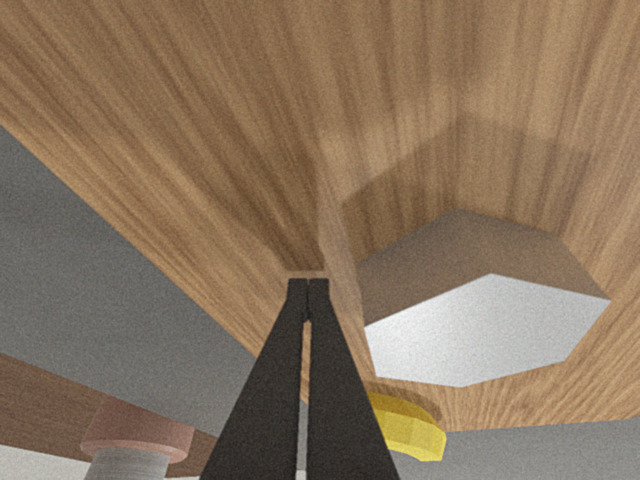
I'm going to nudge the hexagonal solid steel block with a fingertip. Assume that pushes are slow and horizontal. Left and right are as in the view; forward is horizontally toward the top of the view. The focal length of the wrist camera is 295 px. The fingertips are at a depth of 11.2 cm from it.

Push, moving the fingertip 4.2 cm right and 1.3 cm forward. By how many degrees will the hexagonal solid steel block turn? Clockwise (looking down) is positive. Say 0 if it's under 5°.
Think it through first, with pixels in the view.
The push goes from [309, 284] to [429, 262].
In the view, it goes mostly right.
The center of mass is at [458, 311]. Projected to the push's height, it's at [452, 293].
The push's line passes above the center of mass.
Pushing right, above the center of mass, turns it clockwise.
Answer: 30
